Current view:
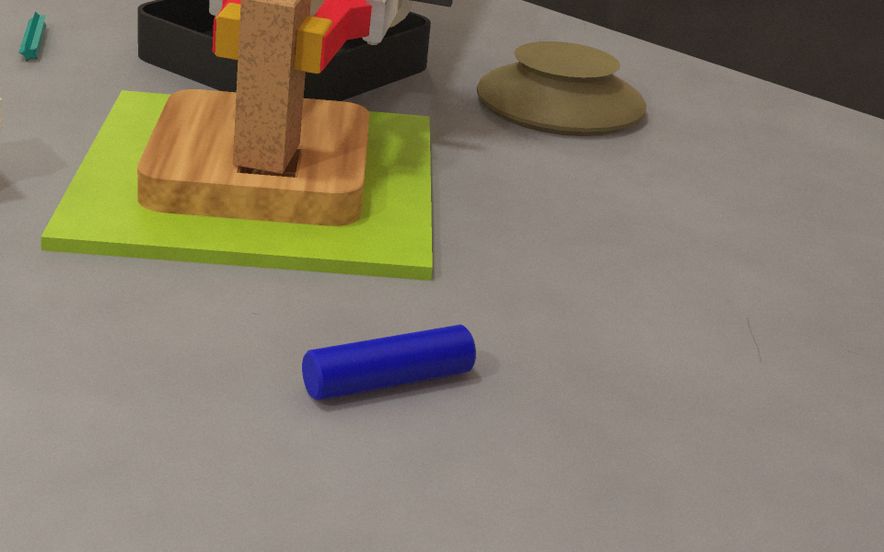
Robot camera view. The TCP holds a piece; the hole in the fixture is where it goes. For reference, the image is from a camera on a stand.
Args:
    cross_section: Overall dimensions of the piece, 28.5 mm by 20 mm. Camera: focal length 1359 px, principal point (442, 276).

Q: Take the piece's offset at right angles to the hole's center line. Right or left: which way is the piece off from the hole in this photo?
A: It's off to the left.
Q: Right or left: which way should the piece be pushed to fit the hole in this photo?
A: It should be pushed to the right.
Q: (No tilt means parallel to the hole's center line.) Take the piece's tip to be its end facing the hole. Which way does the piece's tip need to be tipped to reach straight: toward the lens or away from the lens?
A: Toward the lens, by 2°.
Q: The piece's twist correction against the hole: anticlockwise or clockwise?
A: The twist correction is anticlockwise.
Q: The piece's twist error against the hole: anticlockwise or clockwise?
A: The twist error is clockwise.
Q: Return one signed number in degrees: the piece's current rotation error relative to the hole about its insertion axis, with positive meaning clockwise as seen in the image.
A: 9
